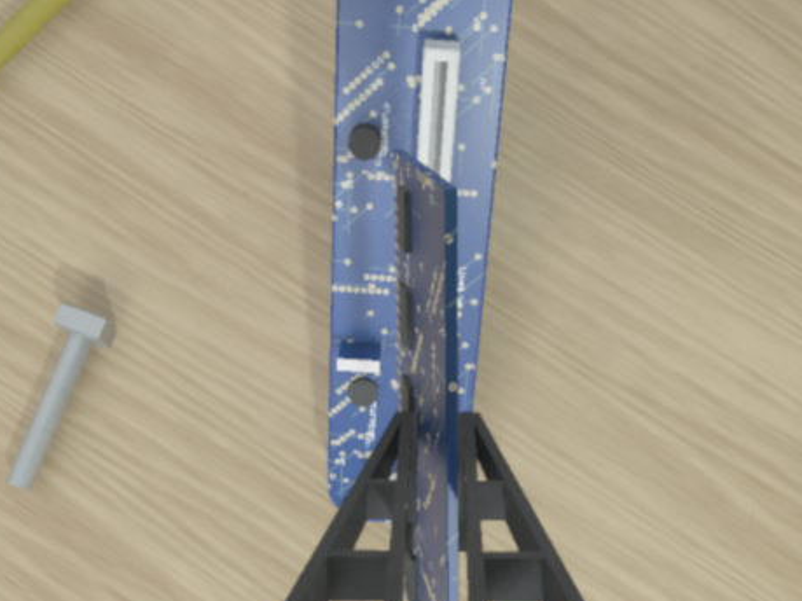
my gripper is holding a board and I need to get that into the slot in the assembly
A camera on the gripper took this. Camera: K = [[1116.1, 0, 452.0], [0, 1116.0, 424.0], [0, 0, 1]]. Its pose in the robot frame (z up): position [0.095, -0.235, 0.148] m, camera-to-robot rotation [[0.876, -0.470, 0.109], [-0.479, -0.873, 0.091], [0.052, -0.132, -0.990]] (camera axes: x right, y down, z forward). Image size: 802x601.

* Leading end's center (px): [402, 383]
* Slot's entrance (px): [427, 261]
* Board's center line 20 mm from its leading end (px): [424, 426]
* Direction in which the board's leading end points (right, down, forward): [-0.20, -0.34, 0.92]
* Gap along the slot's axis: 40.2 mm
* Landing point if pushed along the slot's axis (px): [409, 280]

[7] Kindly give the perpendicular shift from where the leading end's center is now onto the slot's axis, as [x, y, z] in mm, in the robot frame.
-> [4.4, 1.0, 2.6]

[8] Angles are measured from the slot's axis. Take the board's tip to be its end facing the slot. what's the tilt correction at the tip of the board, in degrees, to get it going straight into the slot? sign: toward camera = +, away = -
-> +12°

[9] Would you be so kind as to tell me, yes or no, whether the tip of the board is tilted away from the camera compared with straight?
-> Yes

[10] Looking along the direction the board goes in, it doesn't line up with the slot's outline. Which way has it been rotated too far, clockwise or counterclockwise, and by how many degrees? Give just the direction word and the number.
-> counterclockwise 3

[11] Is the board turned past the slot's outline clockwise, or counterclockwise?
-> counterclockwise

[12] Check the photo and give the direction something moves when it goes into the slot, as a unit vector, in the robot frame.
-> [0.33, 0.54, -0.78]

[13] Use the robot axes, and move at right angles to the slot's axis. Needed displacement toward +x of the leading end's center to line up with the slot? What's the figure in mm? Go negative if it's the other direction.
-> 4.4

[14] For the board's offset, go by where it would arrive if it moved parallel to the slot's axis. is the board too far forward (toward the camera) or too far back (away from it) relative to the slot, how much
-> too far back, 4.1 mm

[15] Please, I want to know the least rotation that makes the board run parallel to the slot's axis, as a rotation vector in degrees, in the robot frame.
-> [6, -13, -6]

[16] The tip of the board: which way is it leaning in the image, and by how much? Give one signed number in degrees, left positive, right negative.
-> 10°

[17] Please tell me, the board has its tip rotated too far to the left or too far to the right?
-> Too far to the left.
